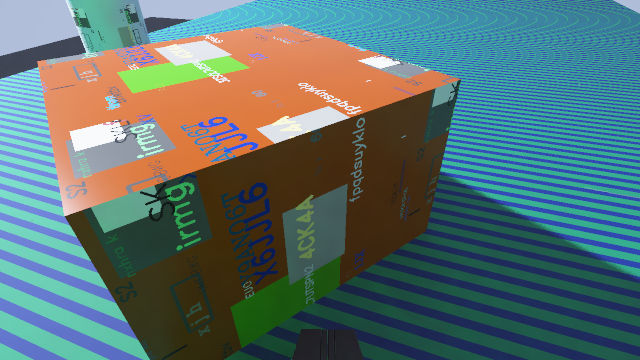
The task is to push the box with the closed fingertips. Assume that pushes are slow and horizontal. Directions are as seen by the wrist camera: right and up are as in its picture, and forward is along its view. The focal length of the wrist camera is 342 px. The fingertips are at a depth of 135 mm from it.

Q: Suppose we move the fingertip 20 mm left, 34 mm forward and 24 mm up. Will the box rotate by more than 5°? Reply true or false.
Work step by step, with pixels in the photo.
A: The push goes from (327, 341) to (285, 261).
In the photo, it goes mostly up.
The center of mass is at (243, 151). Projected to the push's height, it's at (251, 201).
The push's line passes through the center of mass.
Pushing up, through the center of mass, slides it with almost no turn.
Answer: false
